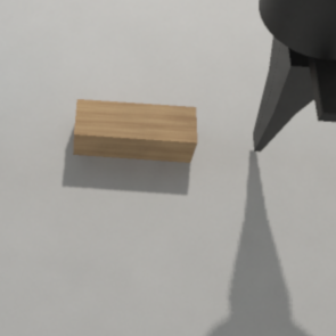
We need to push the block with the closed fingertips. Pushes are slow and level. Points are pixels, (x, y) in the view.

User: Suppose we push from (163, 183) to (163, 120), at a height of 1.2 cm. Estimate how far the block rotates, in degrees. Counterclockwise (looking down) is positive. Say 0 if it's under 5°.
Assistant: 39
